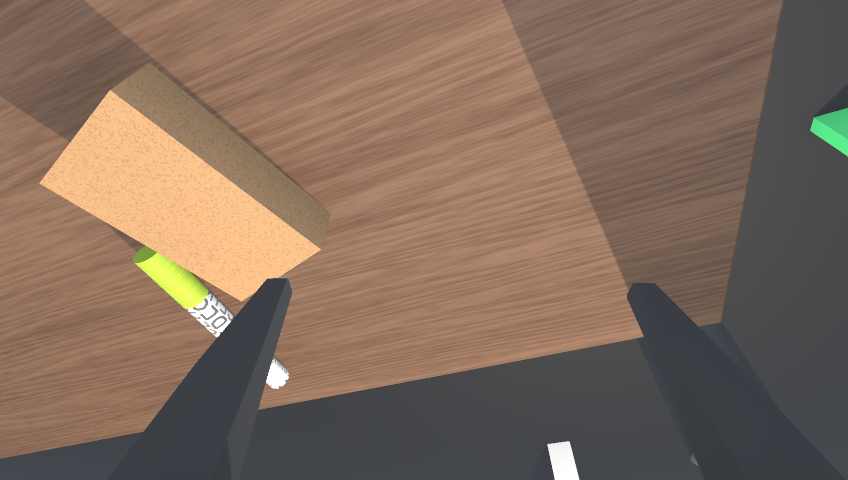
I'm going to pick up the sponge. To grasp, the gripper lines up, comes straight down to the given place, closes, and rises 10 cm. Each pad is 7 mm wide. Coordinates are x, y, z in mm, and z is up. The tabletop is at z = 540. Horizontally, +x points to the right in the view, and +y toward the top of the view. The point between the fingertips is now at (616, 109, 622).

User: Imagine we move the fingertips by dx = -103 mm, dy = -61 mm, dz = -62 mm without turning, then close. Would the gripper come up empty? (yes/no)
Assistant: yes

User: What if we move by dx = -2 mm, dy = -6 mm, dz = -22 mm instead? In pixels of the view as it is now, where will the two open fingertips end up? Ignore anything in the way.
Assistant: (302, 248) and (594, 252)

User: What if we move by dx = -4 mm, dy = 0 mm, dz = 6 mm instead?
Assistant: (269, 300) and (622, 304)

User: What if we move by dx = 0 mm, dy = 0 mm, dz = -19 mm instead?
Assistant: (304, 242) and (608, 245)

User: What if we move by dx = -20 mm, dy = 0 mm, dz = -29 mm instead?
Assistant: (253, 222) and (543, 226)
